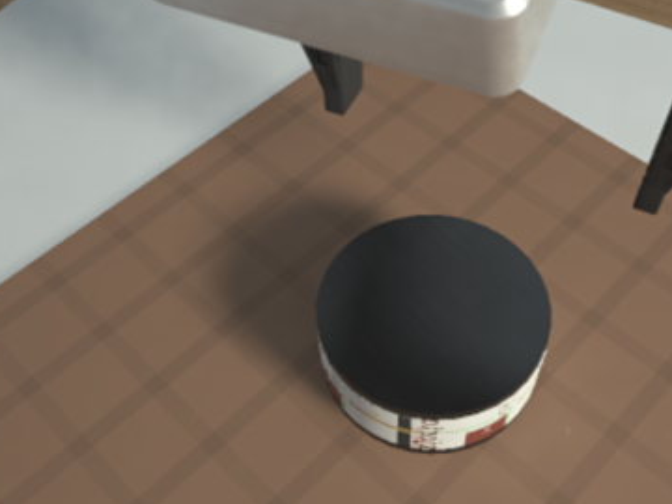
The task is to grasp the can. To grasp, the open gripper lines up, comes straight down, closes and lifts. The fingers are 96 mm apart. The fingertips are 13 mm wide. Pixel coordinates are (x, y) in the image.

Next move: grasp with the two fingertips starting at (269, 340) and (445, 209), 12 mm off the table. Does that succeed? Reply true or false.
false
